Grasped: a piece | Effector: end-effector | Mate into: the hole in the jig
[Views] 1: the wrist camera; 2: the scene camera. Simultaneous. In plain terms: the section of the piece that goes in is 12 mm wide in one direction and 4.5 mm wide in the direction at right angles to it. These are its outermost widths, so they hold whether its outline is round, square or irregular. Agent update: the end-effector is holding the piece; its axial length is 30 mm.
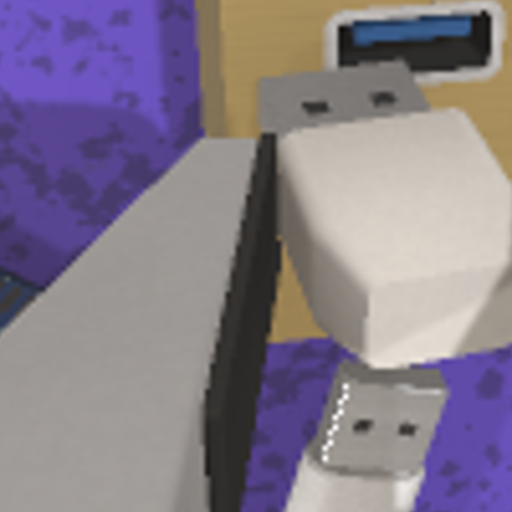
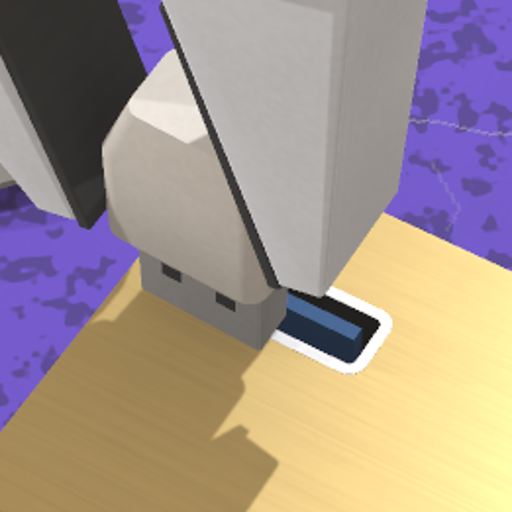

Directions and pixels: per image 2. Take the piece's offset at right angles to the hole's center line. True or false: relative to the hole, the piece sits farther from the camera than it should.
True
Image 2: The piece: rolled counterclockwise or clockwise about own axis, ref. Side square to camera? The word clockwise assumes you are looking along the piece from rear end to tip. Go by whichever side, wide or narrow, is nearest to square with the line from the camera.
clockwise
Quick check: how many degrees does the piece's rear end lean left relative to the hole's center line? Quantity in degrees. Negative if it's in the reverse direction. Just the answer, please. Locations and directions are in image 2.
-2
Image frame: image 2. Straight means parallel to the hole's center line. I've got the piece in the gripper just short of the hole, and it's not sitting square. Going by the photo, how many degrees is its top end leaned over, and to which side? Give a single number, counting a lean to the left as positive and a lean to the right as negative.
-2°
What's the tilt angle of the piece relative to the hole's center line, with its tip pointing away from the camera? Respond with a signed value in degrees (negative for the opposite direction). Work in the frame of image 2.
5
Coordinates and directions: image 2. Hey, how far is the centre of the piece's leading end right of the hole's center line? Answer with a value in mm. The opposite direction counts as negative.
-7.5
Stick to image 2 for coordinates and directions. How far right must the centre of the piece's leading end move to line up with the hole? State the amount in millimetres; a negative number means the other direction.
7.5
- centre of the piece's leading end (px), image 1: (331, 91)
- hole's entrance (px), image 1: (415, 45)
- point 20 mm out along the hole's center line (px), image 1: (477, 172)
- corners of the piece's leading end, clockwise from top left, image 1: (257, 76), (403, 57), (401, 105), (259, 125)
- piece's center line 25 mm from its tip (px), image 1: (425, 275)
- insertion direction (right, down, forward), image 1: [-0.21, -0.53, 0.82]
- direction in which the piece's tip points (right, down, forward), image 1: [-0.29, -0.56, 0.78]
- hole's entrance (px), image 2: (303, 313)
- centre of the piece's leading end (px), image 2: (214, 301)
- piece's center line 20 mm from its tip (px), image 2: (210, 174)
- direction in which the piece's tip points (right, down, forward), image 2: [-0.07, 0.56, 0.82]
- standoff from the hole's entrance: 0.7 mm
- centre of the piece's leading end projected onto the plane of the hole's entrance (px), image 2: (214, 305)
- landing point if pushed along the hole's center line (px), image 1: (329, 87)
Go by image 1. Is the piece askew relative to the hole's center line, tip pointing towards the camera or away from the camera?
towards
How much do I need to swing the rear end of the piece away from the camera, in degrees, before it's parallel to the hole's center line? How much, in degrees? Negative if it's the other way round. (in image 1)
-4
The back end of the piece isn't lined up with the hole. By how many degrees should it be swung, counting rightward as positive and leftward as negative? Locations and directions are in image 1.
-4°
